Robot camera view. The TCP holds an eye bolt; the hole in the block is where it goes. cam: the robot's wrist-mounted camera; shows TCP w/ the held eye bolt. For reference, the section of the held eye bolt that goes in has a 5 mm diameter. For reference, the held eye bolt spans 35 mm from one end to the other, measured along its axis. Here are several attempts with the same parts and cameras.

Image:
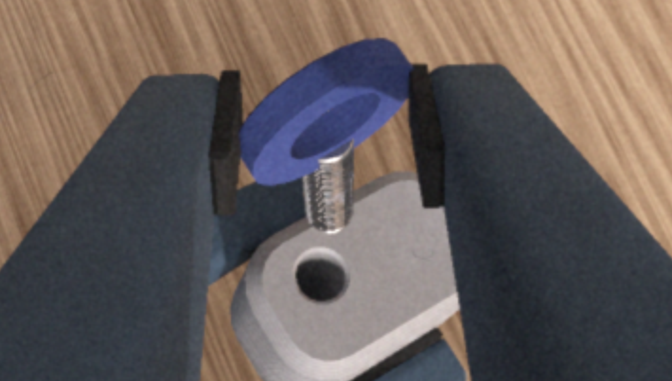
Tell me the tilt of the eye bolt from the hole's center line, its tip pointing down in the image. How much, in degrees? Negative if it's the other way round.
0
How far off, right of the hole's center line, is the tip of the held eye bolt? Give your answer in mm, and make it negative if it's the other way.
-3.4
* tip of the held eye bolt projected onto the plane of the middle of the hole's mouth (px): [293, 268]

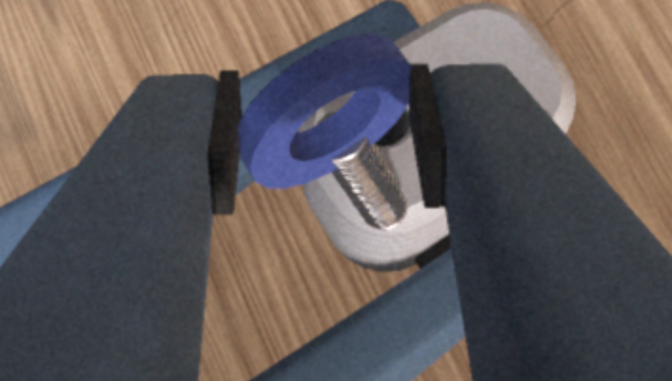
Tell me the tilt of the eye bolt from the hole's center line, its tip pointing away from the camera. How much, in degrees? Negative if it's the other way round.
+2
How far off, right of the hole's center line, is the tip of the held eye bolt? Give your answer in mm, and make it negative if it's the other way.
+1.0
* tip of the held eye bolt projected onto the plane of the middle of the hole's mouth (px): [384, 210]
